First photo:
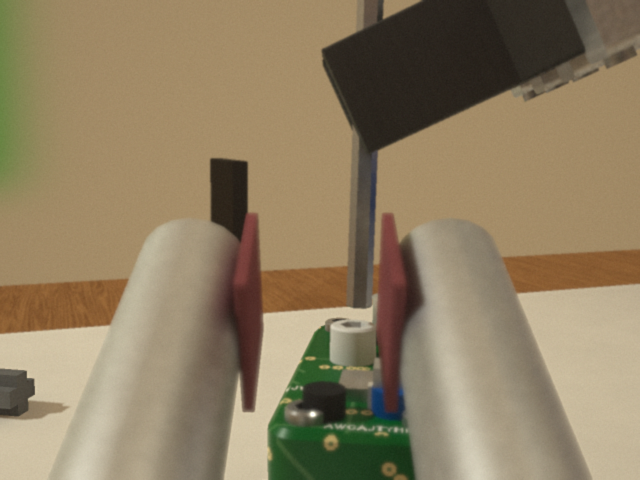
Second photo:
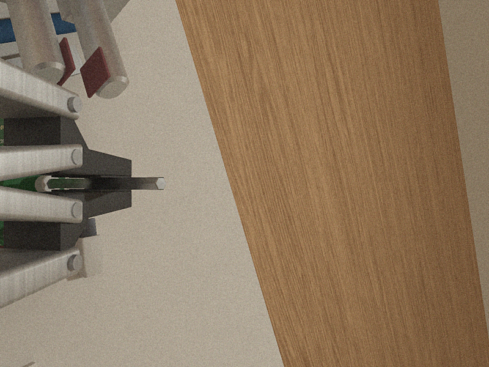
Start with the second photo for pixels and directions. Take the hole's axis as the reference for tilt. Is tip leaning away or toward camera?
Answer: away
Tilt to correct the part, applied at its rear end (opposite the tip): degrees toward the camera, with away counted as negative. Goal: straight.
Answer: -2°
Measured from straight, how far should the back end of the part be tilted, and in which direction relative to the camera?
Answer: 2°, away from the camera
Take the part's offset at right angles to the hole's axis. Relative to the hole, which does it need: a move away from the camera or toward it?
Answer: away
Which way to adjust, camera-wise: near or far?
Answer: Far.
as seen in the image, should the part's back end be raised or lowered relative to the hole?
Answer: it should be raised.
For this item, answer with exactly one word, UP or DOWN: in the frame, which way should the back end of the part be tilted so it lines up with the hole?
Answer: UP
